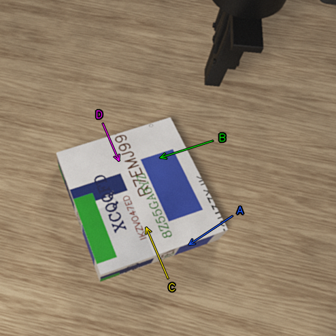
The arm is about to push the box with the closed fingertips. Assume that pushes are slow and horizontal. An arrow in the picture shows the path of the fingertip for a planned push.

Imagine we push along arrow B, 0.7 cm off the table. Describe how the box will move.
It slides, and turns counterclockwise by about 10° (seen from above).
